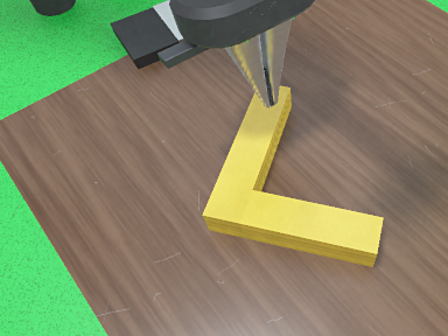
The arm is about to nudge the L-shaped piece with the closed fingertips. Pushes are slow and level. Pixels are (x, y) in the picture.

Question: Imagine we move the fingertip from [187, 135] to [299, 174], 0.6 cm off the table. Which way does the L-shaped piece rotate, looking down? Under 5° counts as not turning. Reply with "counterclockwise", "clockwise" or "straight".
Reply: clockwise
